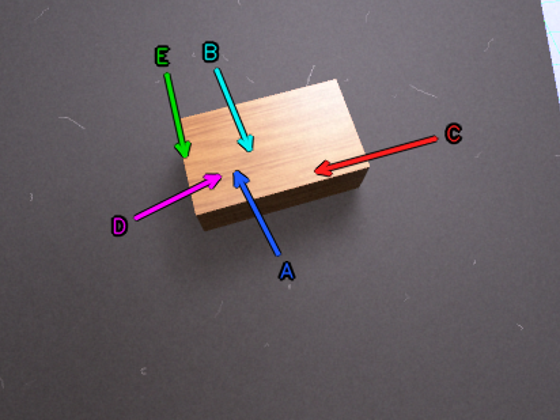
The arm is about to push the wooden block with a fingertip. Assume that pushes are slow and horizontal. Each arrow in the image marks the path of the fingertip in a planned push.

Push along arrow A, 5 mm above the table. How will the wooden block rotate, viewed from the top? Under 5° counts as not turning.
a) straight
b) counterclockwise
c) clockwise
c
